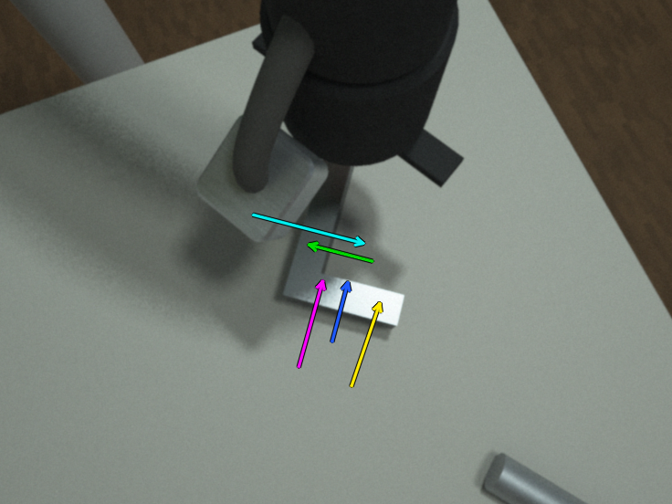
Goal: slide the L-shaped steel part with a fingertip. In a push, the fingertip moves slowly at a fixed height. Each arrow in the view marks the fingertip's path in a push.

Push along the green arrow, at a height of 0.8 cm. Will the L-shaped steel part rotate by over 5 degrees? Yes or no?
No
